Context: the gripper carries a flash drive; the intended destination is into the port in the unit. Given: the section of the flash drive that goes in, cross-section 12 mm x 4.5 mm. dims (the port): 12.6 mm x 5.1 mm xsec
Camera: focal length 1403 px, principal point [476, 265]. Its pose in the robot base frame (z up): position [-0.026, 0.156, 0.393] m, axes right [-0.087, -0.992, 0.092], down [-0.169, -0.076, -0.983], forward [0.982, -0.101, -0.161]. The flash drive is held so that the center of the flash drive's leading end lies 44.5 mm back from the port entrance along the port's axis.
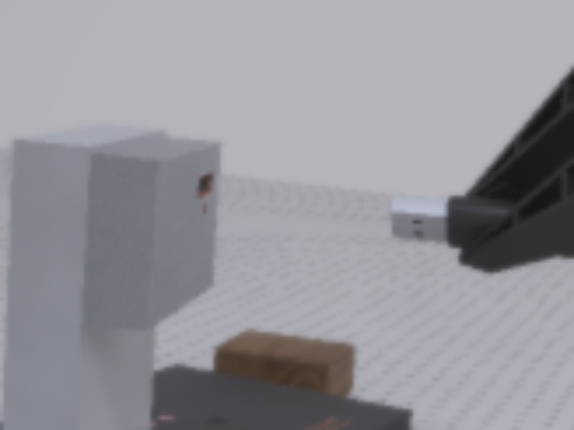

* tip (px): [392, 216]
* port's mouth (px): [205, 185]
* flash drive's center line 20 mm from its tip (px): [486, 224]
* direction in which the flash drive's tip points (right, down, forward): [-0.99, -0.09, 0.06]
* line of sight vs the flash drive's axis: 83°
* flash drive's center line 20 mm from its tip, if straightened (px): [486, 225]
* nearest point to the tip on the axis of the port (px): [401, 204]
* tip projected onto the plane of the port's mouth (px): [187, 195]
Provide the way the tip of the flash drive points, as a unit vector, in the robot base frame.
[0.16, 0.99, -0.01]
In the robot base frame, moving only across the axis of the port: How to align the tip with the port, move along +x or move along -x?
+x
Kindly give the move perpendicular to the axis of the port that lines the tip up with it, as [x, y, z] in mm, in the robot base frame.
[14.9, -2.2, 0.7]
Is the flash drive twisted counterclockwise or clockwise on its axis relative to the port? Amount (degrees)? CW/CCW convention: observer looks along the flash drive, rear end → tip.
Unclear from this view: probably between 44° clockwise and 15° clockwise. A closer look or another angle would help.
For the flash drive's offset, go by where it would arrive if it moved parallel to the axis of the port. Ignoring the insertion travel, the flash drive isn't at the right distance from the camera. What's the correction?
Move it farther from the camera.
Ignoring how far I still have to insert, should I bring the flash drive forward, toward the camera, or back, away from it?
I should bring it back.
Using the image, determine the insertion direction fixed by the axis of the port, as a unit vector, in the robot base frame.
[0.15, 0.99, 0.00]
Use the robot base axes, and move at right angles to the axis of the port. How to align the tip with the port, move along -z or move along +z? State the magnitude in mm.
+z, 1 mm
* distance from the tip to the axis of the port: 15 mm
